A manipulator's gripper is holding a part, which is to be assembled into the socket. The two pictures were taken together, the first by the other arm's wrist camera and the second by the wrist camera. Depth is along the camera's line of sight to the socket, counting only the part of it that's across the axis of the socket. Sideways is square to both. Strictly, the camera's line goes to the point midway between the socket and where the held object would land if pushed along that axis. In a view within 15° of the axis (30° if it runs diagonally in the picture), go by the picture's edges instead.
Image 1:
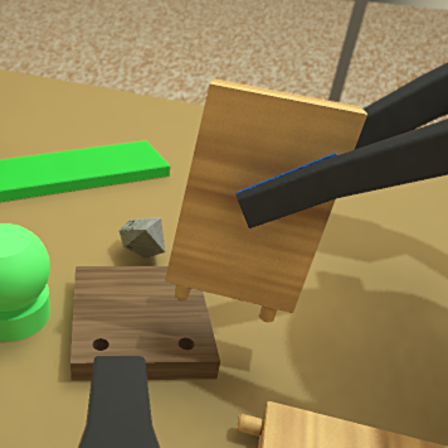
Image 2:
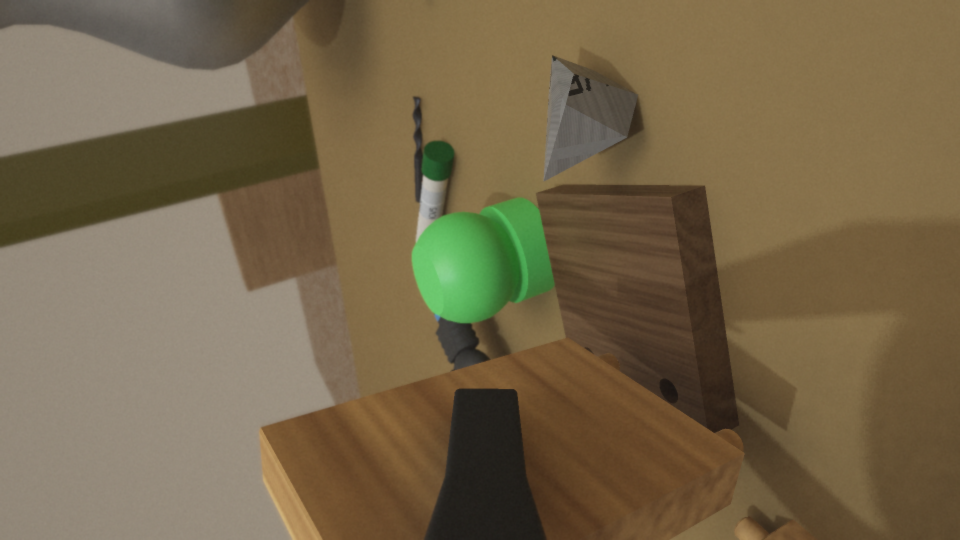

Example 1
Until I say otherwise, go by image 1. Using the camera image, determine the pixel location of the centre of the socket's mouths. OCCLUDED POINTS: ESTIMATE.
(143,344)

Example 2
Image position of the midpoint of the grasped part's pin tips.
(222,308)

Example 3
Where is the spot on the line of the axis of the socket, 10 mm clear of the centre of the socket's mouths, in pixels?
(145,324)

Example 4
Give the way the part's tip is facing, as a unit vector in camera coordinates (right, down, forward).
[-0.15, 0.87, 0.47]

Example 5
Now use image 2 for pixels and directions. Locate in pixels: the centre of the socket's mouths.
(625,372)

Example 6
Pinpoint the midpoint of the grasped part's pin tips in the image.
(667,399)

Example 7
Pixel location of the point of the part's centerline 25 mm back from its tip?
(578,436)

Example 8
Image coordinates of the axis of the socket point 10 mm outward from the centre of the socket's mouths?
(594,387)

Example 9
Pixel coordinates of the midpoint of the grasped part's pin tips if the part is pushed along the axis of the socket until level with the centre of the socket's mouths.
(707,379)

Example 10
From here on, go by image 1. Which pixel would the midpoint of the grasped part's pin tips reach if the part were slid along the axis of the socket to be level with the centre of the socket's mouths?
(218,330)

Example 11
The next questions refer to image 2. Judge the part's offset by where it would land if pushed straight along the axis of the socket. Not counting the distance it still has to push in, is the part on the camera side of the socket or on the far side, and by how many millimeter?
On the camera side, 29 mm.

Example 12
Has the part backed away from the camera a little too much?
No

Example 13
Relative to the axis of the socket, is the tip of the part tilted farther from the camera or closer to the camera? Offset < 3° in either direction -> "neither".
farther

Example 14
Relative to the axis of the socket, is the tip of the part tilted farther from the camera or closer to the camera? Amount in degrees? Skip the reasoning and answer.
12° farther

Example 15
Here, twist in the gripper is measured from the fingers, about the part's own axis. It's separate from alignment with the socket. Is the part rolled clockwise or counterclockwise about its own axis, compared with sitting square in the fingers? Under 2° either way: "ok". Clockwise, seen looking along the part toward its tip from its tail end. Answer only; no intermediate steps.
clockwise

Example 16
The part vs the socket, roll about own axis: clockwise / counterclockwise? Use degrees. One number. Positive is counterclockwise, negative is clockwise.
-16

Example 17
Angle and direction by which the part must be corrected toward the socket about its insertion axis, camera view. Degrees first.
16° counterclockwise

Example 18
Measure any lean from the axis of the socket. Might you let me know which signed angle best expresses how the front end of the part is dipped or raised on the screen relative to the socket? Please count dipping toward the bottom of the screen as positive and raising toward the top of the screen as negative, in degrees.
+4°

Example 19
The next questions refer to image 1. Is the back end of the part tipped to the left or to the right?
right
